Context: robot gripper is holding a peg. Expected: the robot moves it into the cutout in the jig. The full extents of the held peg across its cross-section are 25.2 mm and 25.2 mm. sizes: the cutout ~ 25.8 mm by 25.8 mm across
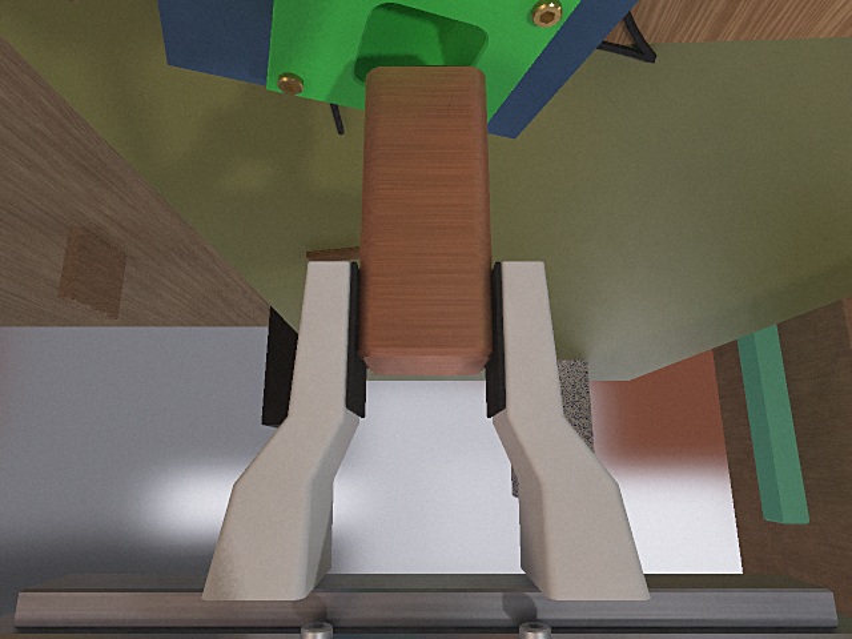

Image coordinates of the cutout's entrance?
(417, 59)

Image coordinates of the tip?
(425, 101)

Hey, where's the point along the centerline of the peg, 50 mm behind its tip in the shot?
(425, 315)

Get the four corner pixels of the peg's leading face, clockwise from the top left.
(370, 65), (481, 65), (472, 130), (379, 131)

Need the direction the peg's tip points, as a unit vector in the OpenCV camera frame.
[0.00, -0.97, 0.25]

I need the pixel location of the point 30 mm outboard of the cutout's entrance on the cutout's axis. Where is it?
(416, 176)

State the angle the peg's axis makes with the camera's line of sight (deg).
53°

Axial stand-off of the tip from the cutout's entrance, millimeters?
11.0 mm

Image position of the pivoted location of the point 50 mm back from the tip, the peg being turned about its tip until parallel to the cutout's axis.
(425, 315)

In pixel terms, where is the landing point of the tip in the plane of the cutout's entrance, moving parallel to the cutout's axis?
(425, 59)

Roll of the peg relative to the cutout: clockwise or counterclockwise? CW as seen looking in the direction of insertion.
Counterclockwise

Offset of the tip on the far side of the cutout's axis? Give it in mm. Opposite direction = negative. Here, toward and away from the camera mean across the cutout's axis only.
0.2

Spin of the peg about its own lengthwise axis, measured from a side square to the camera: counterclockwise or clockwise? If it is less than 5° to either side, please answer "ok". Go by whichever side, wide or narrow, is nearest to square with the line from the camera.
ok
